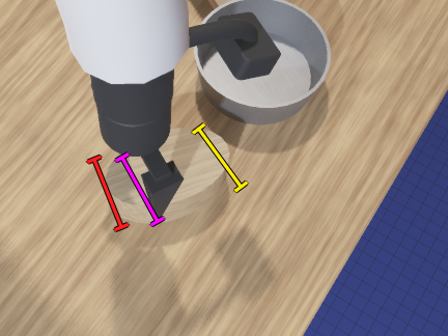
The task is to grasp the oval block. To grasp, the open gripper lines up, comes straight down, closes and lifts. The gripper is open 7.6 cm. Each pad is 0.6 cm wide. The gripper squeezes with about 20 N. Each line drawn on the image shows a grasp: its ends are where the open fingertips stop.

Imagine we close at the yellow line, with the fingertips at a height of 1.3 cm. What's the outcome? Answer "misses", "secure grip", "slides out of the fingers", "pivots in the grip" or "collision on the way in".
slides out of the fingers
